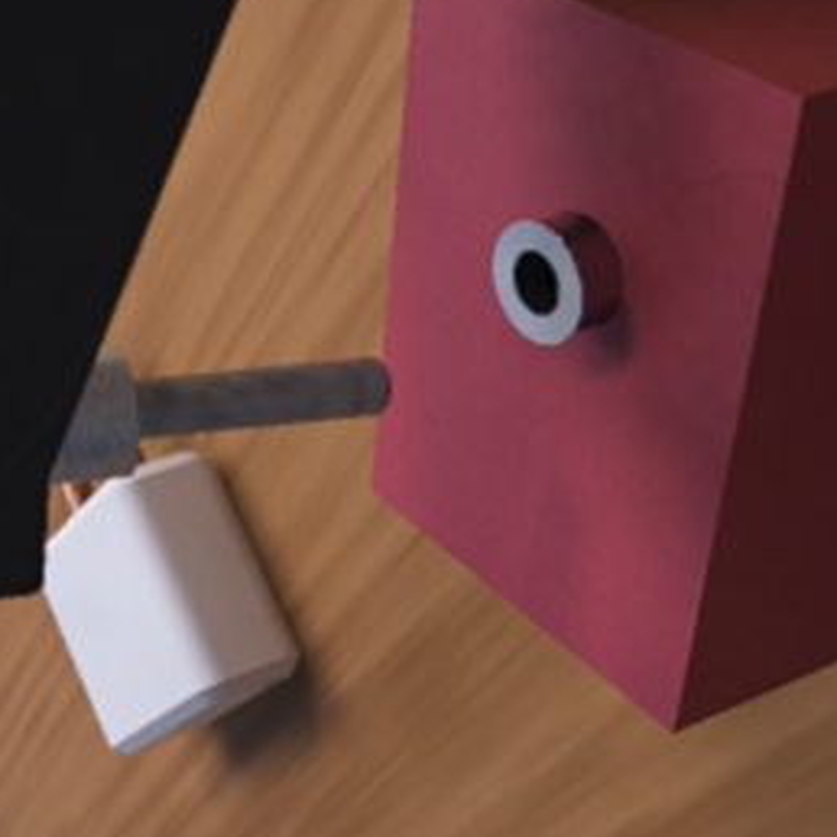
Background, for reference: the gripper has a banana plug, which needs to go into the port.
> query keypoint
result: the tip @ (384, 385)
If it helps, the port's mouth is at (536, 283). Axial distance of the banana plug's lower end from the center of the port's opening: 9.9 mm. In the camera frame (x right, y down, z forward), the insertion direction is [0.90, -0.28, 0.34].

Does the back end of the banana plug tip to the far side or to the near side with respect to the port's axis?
far side
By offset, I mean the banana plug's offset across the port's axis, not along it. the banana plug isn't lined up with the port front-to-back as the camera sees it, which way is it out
back, away from the camera
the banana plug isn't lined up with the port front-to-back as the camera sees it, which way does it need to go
forward, toward the camera
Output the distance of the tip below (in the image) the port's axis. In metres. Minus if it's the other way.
0.0033
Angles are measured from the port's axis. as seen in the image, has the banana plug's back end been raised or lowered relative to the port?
it's been raised.
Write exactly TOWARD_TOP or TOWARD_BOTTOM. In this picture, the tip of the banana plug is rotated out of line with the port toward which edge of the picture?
TOWARD_BOTTOM
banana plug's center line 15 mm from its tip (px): (166, 406)
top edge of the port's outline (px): (525, 250)
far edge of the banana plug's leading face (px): (377, 388)
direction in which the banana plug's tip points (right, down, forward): [0.99, -0.10, 0.12]
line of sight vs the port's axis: 52.2°
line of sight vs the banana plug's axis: 69.8°
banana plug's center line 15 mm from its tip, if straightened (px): (194, 448)
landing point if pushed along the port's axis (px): (502, 346)
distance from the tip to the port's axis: 0.0066 m
